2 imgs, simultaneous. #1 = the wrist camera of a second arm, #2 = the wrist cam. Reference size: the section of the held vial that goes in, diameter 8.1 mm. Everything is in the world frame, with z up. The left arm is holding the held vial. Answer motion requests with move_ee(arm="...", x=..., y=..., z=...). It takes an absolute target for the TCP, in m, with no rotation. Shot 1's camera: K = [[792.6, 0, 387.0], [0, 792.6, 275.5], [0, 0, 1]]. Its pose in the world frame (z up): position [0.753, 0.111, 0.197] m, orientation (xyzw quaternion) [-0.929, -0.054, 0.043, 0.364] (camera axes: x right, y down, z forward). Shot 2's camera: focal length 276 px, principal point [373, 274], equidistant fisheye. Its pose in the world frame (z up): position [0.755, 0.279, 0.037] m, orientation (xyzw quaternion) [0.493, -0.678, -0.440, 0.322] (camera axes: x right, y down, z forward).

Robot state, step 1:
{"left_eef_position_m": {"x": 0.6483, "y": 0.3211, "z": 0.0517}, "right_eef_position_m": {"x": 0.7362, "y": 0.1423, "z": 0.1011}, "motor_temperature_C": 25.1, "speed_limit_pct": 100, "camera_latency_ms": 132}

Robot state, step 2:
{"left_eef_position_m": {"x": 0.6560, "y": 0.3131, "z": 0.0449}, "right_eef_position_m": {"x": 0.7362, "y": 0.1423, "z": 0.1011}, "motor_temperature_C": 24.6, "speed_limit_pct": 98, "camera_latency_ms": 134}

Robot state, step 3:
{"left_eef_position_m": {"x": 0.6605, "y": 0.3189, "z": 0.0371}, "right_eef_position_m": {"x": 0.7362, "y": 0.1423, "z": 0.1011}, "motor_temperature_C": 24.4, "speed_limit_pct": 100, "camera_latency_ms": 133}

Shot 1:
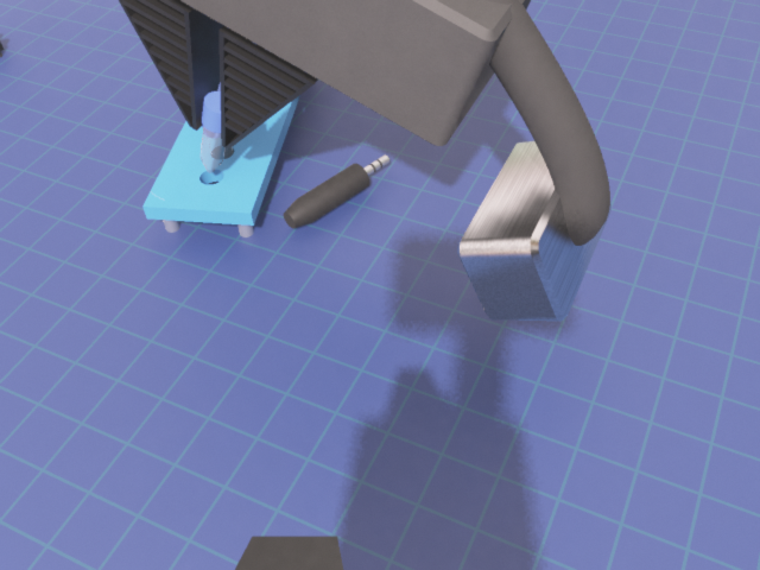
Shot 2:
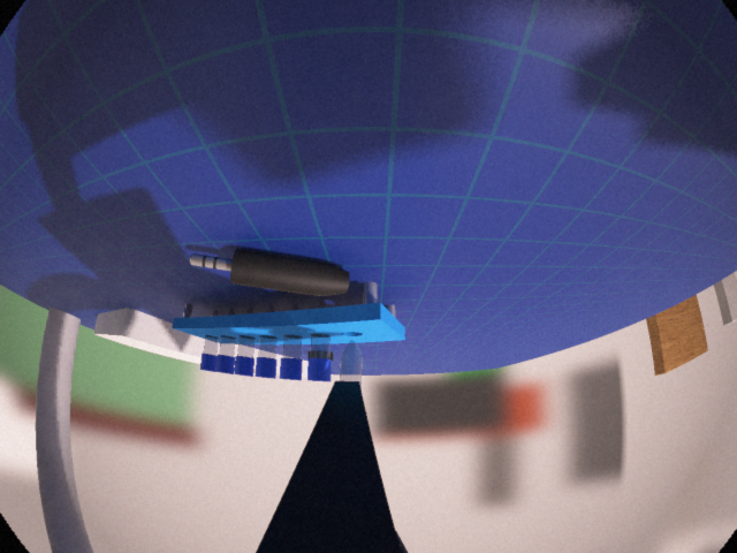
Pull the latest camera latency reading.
133 ms
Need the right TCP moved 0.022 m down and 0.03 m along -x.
move_ee(arm="right", x=0.7062, y=0.1423, z=0.0791)
